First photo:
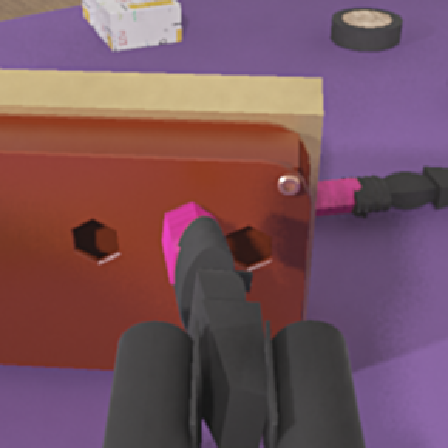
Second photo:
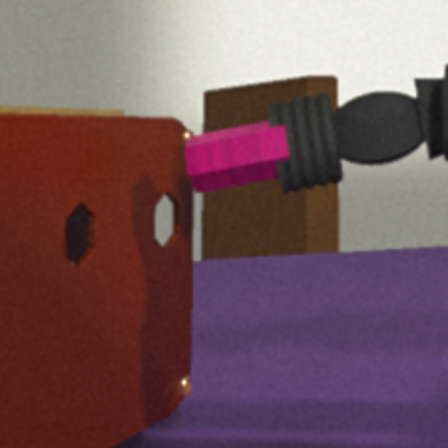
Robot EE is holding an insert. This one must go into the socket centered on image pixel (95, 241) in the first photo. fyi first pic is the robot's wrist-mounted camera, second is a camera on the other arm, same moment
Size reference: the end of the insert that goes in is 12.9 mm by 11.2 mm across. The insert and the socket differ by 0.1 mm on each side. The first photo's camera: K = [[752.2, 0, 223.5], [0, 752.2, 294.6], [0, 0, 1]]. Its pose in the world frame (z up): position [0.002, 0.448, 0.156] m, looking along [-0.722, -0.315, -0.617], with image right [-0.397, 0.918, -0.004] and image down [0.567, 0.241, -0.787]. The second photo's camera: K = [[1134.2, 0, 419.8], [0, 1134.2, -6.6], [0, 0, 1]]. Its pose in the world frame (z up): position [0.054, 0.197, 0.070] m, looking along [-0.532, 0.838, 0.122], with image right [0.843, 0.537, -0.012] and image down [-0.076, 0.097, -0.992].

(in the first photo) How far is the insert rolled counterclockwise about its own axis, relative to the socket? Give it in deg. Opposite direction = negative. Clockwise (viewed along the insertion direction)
-9
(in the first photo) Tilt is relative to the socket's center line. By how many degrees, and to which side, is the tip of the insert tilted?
9° to the left
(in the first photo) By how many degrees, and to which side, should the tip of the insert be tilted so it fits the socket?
9° to the right
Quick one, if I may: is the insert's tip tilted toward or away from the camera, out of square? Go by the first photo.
Away
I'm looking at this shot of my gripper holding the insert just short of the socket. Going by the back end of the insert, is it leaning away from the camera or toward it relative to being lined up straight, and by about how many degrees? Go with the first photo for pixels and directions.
Toward the camera, 14°
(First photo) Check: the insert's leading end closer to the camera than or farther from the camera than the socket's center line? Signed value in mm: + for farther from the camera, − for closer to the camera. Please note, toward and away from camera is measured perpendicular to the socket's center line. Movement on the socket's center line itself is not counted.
-20.3
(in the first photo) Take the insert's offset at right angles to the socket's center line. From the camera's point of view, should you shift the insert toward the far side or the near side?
The far side
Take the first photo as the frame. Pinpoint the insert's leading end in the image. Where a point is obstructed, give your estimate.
(188, 228)
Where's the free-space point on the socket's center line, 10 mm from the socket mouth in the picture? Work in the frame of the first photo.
(86, 265)
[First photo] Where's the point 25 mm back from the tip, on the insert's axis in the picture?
(202, 276)
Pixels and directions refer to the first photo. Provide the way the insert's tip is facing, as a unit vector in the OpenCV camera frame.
[-0.15, -0.46, 0.88]
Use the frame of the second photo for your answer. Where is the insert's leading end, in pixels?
(192, 165)
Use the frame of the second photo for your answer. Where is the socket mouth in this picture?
(80, 235)
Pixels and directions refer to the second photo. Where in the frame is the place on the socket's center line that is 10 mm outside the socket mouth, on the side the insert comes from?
(126, 235)
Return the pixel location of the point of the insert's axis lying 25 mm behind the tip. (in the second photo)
(303, 143)
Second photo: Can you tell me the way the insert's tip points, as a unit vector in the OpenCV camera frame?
[-0.98, 0.19, -0.02]
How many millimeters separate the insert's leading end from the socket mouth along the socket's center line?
12.1 mm
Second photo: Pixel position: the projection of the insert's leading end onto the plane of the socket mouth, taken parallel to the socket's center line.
(142, 165)
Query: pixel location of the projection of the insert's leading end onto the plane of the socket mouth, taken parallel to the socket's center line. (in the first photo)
(194, 200)
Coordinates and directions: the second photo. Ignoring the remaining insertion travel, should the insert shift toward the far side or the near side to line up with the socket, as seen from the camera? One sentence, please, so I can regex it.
It should shift toward the near side.
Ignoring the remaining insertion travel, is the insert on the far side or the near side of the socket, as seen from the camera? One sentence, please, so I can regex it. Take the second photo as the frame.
It is on the far side.
